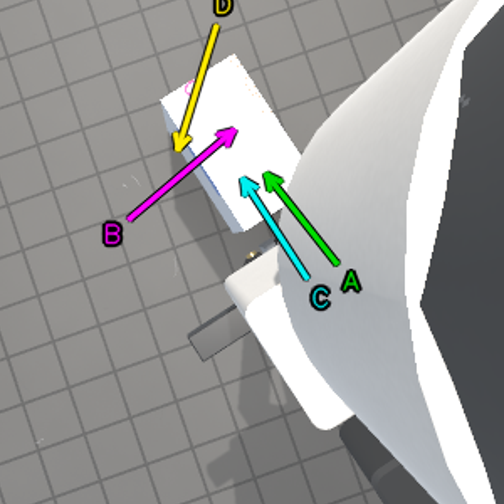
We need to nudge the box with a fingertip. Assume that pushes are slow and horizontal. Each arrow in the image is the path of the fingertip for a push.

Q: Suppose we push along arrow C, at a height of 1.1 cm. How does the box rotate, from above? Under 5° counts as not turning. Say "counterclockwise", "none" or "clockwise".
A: none
